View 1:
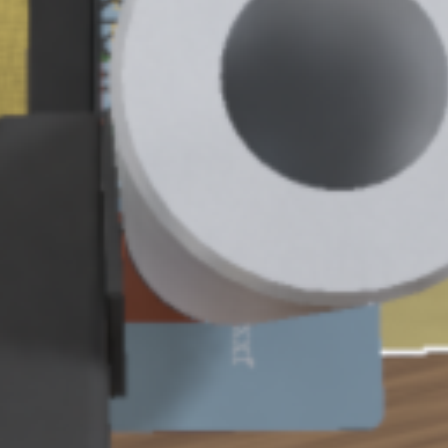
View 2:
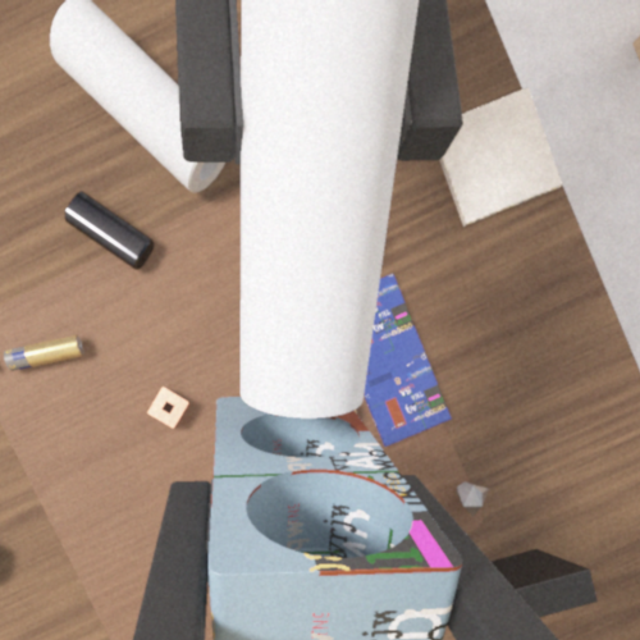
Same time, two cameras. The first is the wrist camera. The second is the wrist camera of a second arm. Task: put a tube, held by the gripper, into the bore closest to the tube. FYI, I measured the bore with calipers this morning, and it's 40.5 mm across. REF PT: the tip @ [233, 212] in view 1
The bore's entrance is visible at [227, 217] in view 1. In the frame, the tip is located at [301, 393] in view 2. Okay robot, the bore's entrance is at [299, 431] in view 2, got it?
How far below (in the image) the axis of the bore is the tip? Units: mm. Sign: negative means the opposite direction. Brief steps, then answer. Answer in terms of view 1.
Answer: Tip at [233, 212], bore at [227, 217]
Gap along the axis ≈ 13.6 mm
Pushed straight in, it lands at [226, 217]
Its miss has a component of 0.0 px toward the bottom of the picture
Scale that way ≈ 5.27 px/mm
Offset = 0.0 / 5.27 = 0.0 mm
Final answer: 0.0
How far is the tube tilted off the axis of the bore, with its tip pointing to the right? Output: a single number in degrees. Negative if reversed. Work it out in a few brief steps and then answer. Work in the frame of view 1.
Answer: Tip at [233, 212]
50 mm back along its center line: [260, 176]
If it were straight, that would be at [267, 191]
The difference has a component of 6.6 px to the left
At about 7.09 px/mm, that's 6.6 / 7.09 = 0.9 mm
Its rear end leans asin(0.9 / 50) = 1° that way, so its tip points to the right
Final answer: 1
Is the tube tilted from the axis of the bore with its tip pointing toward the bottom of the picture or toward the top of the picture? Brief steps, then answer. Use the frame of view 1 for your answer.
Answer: Tip at [233, 212]
50 mm back along its center line: [260, 176]
If it were straight, that would be at [267, 191]
The difference has a component of 15.0 px toward the top of the picture
At about 7.12 px/mm, that's 15.0 / 7.12 = 2.1 mm
Its rear end leans asin(2.1 / 50) = 2° that way, so its tip points toward the bottom of the picture
Final answer: down
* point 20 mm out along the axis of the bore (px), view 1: [237, 210]
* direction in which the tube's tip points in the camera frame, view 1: [-0.02, 0.22, 0.98]
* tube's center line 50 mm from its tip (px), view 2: [313, 223]
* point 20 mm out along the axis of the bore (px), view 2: [301, 374]
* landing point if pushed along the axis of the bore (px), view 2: [299, 431]
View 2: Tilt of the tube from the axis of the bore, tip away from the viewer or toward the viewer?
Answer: away
